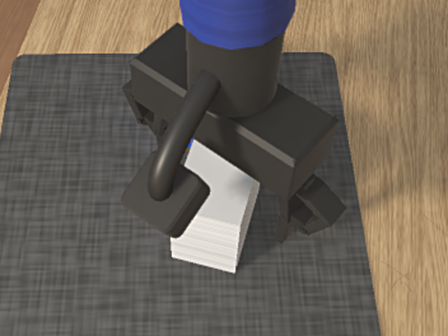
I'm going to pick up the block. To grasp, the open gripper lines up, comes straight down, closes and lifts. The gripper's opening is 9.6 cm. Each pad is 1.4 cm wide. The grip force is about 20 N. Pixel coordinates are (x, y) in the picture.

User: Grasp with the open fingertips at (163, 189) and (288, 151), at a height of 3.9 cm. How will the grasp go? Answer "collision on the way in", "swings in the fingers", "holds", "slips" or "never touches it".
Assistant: holds
